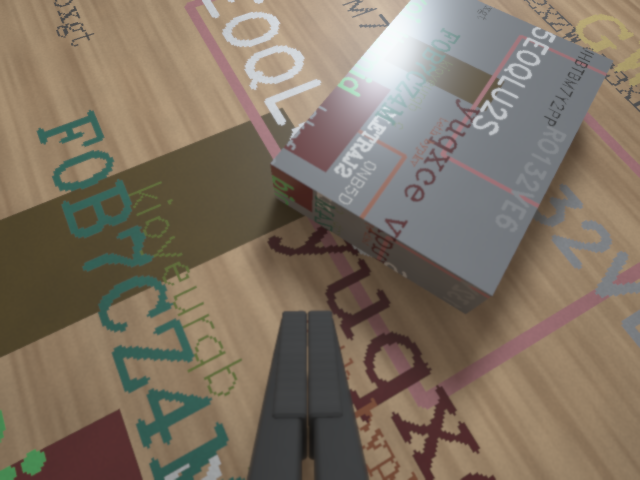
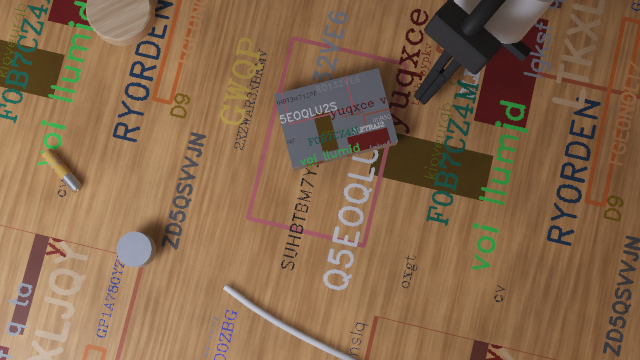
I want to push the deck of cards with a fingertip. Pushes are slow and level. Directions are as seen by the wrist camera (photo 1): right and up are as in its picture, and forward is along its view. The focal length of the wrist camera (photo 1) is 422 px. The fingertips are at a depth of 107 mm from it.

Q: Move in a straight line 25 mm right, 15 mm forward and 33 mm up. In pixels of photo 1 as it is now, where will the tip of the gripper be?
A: (394, 204)

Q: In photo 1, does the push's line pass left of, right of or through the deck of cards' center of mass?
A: Through it

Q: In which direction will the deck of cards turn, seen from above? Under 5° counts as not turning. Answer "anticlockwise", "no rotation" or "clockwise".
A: no rotation

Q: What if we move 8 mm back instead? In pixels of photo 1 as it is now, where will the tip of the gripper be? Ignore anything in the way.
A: (306, 335)
